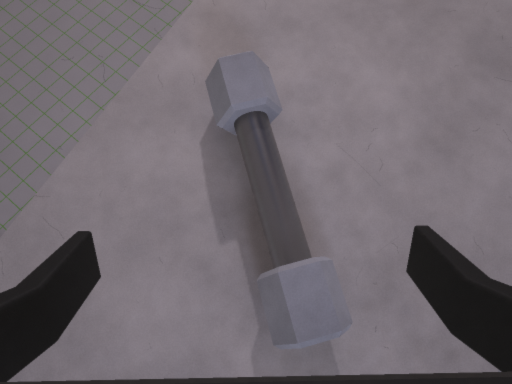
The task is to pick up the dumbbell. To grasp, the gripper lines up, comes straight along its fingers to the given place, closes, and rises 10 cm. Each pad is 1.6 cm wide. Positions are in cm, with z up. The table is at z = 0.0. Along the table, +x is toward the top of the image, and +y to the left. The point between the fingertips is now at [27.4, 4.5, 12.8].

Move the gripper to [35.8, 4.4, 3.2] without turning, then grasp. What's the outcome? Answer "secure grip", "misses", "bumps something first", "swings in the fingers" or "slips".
slips

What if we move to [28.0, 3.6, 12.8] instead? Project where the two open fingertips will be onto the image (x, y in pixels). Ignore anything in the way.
[129, 233] and [436, 228]

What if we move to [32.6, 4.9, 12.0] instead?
[116, 109] and [370, 106]

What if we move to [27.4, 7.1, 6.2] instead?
[103, 273] and [296, 270]

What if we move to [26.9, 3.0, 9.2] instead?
[175, 278] and [410, 274]
